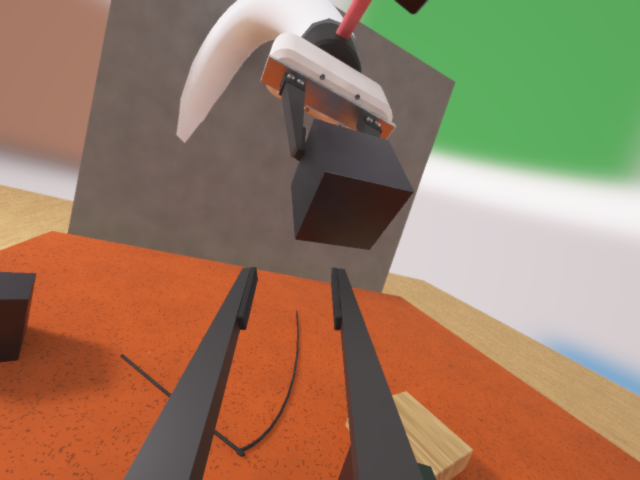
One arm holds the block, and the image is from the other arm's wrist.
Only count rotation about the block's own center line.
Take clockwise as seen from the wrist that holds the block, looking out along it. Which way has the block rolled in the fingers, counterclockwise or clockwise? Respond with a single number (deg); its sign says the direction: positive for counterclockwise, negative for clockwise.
-8
